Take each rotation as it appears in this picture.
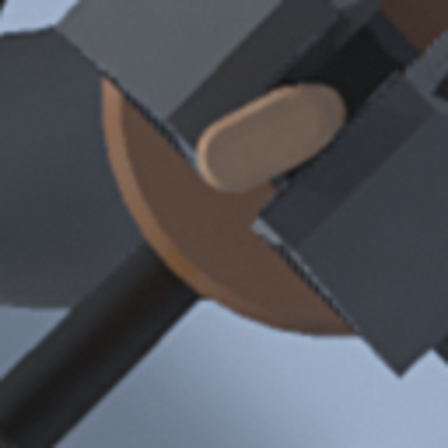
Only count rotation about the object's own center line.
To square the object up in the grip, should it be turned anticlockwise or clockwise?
Anticlockwise
